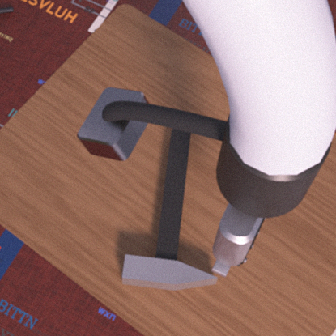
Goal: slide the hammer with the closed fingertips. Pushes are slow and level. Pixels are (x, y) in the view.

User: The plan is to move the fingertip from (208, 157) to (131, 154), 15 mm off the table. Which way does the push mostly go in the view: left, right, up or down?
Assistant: left

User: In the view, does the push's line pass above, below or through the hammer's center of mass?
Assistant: Above it

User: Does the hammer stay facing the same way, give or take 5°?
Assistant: No
